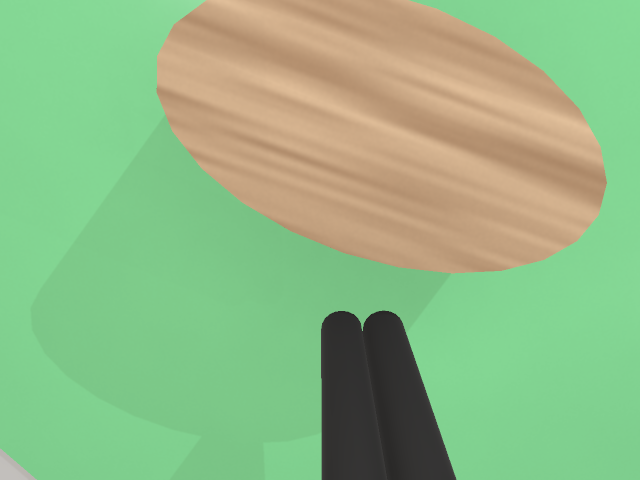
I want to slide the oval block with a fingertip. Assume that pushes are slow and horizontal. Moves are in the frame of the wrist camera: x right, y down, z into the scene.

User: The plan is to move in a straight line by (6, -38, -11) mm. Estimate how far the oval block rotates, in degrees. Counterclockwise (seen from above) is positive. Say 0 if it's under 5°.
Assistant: 18

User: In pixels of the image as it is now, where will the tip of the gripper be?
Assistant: (397, 168)

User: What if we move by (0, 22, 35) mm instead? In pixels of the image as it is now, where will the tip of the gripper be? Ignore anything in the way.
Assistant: (351, 412)
